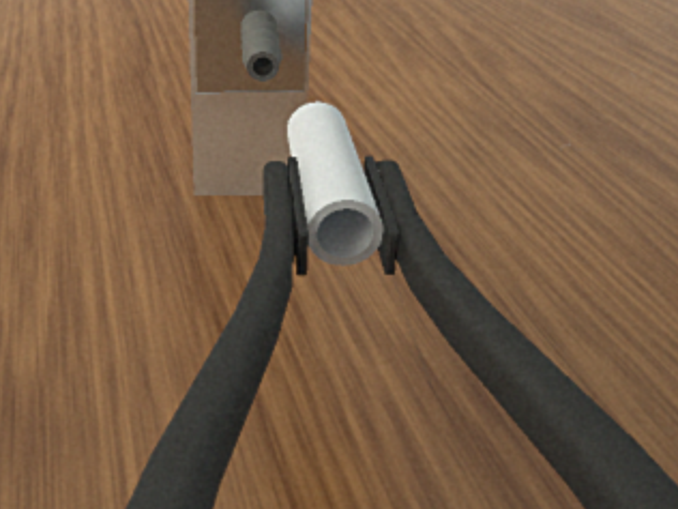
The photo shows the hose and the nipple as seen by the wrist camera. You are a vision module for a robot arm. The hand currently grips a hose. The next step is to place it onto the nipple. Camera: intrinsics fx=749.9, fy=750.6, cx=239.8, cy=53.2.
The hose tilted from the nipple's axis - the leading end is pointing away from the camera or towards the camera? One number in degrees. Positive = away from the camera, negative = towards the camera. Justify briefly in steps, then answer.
Leading end at (316, 128)
30 mm back along its center line: (335, 197)
If it were straight, that would be at (333, 206)
The difference has a component of 7.8 px towards the camera
At about 4.45 px/mm, that's 7.8 / 4.45 = 1.8 mm
Its rear end leans asin(1.8 / 30) = 3° that way, so its leading end points away from the camera
=> 3

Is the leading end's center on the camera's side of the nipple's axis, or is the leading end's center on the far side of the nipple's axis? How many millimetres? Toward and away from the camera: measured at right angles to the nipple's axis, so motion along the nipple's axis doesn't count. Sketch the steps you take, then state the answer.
Leading end at (316, 128), nipple at (262, 66)
Gap along the axis ≈ 6.4 mm
Pushed straight on, it lands at (313, 115)
Its miss has a component of 56.2 px away from the camera
Scale that way ≈ 3.91 px/mm
Offset = 56.2 / 3.91 = 14.4 mm
=> far side, 14.4 mm
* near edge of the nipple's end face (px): (260, 51)
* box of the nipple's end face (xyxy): [246, 51, 279, 81]
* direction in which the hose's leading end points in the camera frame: [-0.02, -0.34, 0.94]
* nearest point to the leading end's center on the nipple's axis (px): (264, 78)
